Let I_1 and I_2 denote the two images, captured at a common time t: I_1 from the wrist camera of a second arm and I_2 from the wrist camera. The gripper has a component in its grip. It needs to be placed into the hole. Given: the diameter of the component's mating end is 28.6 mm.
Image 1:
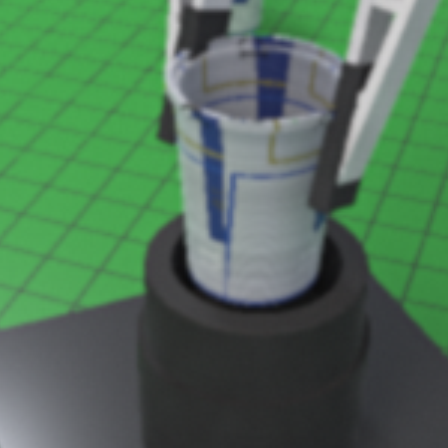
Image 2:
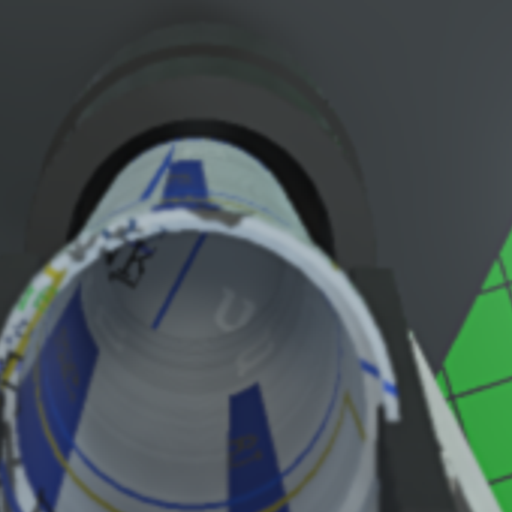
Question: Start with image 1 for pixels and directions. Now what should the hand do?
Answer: It's lined up and straight, so slide it straight in.
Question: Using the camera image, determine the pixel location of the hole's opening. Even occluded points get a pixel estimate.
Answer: (257, 259)
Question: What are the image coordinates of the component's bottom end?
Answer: (253, 264)
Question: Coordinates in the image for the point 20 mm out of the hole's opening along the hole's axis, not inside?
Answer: (260, 185)
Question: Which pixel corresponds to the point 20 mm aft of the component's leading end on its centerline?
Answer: (256, 189)
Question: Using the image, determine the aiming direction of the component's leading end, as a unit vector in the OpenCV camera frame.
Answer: [-0.01, 0.88, 0.47]
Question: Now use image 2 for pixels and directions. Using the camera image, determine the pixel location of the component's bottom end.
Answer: (195, 240)
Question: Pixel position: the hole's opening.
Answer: (200, 256)
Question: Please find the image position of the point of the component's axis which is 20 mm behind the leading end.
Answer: (193, 298)
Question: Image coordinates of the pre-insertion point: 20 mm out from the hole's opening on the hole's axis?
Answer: (198, 316)
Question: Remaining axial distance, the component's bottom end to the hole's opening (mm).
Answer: 0.2 mm
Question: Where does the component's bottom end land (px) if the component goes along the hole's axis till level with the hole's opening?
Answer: (195, 239)
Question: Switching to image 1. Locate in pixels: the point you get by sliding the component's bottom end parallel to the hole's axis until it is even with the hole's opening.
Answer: (253, 265)
